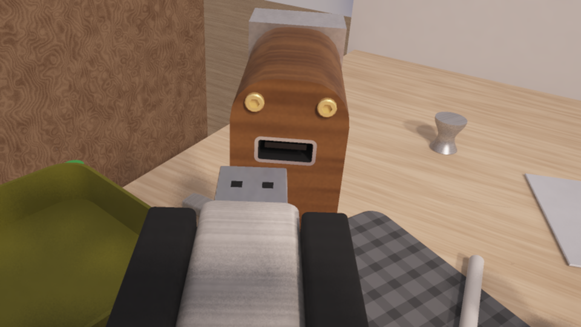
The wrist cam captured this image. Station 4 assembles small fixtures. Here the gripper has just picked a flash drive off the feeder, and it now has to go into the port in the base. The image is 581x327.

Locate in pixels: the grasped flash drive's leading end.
(253, 176)
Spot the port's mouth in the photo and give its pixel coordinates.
(285, 151)
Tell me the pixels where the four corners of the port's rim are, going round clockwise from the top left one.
(258, 139), (313, 143), (311, 162), (257, 158)
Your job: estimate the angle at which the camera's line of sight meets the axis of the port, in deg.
29.5°
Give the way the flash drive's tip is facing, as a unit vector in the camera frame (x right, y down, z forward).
[-0.02, -0.54, 0.84]
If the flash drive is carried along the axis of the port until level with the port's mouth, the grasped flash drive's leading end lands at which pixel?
(263, 124)
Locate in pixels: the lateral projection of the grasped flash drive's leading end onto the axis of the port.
(279, 207)
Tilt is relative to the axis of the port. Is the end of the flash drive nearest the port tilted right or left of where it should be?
left
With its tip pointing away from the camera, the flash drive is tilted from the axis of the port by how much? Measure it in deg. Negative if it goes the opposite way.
-1.6
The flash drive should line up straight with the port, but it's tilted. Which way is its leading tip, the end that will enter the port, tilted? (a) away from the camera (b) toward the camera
b
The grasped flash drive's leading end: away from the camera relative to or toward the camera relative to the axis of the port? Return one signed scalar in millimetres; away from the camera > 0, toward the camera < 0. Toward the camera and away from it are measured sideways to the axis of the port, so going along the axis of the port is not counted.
-6.1
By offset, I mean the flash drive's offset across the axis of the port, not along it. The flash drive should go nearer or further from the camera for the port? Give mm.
Further, 6.1 mm.
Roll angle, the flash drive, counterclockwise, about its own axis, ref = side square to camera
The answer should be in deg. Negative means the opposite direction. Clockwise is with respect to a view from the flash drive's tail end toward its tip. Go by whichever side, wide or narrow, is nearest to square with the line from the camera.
2.5
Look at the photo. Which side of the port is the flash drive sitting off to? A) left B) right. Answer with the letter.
A
